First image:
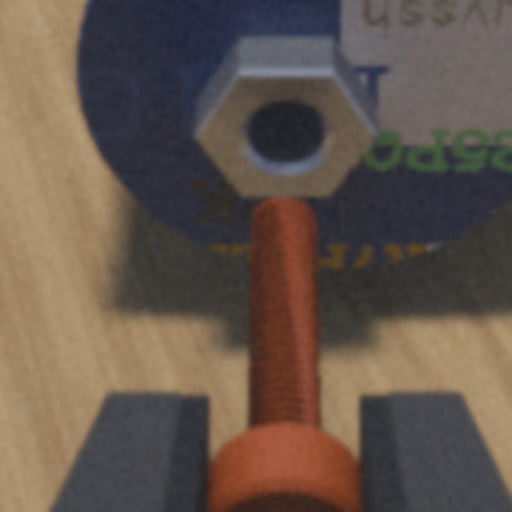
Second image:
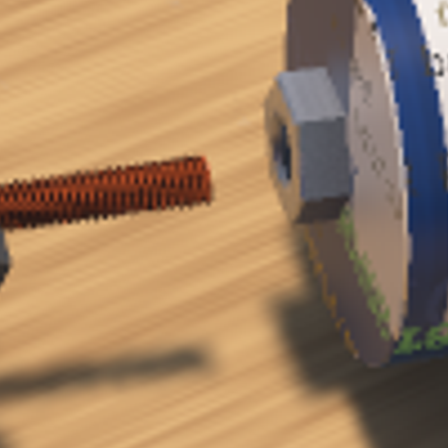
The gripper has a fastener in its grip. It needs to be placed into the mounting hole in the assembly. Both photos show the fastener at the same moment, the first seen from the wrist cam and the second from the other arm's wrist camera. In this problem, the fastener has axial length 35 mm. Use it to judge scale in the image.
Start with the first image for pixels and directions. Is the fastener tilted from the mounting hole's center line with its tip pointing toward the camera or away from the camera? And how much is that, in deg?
0 degrees
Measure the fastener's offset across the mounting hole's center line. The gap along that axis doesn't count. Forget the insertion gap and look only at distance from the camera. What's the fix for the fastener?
Move it toward the camera.
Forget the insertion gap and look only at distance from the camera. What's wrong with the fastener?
Too far from the camera.
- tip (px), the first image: [283, 220]
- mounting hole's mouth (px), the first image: [286, 137]
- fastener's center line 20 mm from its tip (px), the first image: [284, 383]
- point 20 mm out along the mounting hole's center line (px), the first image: [286, 282]
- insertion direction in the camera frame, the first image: [0.00, -0.58, 0.82]
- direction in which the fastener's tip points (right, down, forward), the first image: [0.00, -0.58, 0.81]
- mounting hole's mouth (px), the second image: [281, 150]
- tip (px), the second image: [206, 179]
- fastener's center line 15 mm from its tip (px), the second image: [75, 197]
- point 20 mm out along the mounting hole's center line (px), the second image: [107, 173]
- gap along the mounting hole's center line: 8.5 mm
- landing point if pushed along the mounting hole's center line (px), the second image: [279, 169]
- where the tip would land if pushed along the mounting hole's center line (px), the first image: [283, 162]
